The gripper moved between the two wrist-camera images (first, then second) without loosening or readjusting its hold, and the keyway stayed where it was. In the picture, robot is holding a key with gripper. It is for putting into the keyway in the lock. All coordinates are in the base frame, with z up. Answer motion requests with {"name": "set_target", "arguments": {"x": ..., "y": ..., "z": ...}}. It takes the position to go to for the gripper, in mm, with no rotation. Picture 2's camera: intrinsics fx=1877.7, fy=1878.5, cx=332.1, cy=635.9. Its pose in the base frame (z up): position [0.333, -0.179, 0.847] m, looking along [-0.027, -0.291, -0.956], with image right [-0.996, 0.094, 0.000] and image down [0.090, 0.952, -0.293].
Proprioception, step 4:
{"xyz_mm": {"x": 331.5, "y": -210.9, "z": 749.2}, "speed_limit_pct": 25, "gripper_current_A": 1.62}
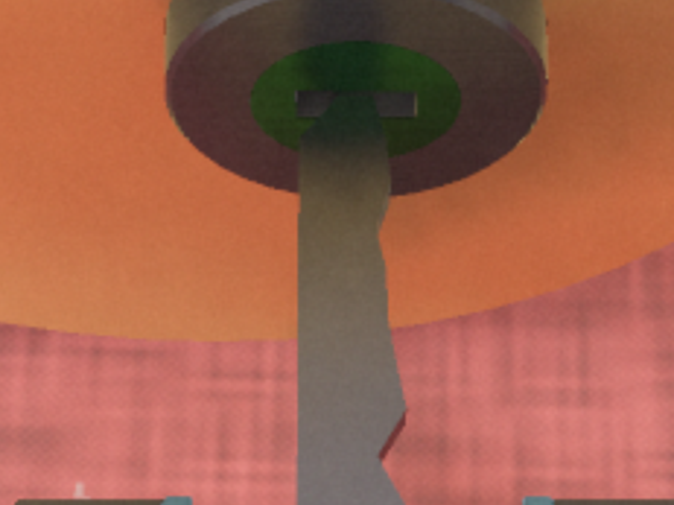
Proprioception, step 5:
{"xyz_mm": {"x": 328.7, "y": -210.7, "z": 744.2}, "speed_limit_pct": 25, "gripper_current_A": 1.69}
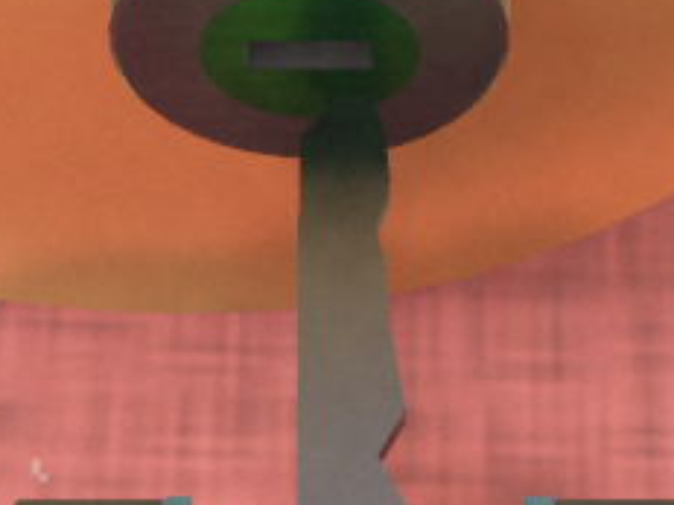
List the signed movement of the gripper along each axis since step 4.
{"x": -2.8, "y": 0.2, "z": -5.0}
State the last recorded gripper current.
1.69 A
